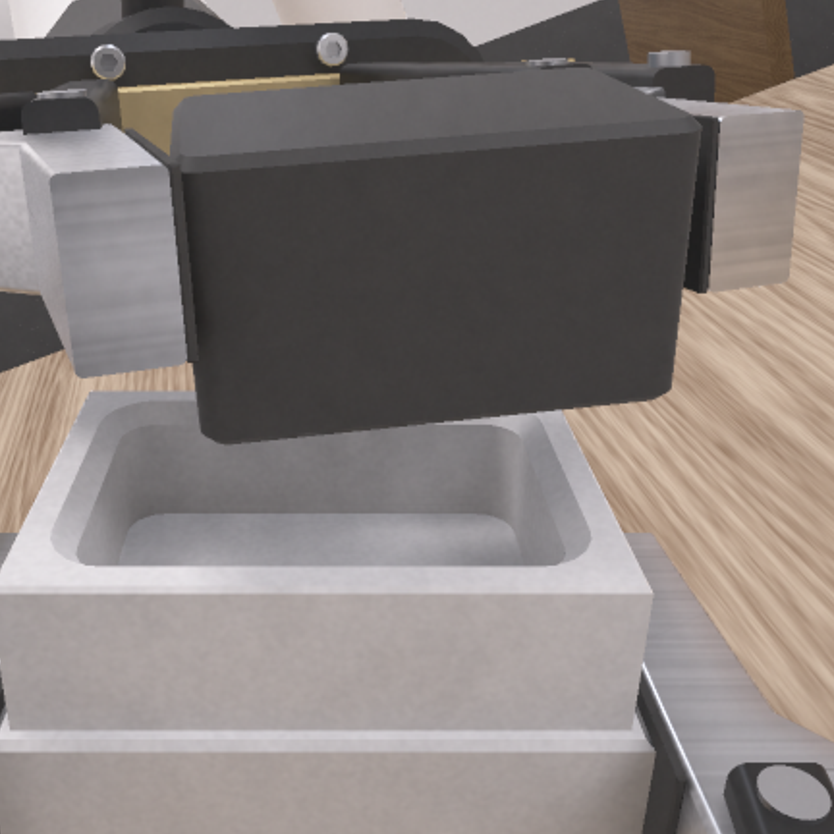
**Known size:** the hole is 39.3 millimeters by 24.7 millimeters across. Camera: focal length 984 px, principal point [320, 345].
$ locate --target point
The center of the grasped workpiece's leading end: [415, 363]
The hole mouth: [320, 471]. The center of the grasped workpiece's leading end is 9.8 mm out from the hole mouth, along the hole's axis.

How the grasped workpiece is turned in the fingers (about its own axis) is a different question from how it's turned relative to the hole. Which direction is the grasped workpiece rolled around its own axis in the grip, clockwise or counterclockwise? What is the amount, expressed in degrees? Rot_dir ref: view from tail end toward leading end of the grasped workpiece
Clockwise, 9 deg

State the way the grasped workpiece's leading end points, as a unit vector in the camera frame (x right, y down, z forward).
[0.05, 0.90, 0.43]

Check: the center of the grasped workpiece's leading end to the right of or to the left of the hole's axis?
Right

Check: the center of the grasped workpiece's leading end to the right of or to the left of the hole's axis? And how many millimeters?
Right, 8.1 mm

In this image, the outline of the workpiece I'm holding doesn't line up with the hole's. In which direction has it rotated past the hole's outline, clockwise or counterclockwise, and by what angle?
Counterclockwise, 7°.

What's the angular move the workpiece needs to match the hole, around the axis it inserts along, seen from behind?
7 degrees clockwise

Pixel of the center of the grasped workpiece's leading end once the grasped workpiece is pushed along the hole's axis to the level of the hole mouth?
[411, 462]

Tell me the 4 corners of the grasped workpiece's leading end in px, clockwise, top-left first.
[208, 333], [572, 298], [665, 399], [212, 446]

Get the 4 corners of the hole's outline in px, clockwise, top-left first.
[124, 408], [517, 408], [576, 552], [65, 552]

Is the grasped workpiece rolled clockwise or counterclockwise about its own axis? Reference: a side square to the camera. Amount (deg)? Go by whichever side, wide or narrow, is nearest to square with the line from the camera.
Counterclockwise, 11 deg

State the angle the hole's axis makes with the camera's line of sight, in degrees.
60 deg

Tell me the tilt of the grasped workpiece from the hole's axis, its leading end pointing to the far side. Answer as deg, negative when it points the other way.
+3

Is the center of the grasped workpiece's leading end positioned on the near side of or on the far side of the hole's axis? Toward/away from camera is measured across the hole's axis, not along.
Far side

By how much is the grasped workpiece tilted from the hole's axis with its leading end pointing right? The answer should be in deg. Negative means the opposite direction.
+3

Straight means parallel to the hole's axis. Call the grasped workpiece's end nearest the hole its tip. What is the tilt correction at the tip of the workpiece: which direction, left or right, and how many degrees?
Left, 3°
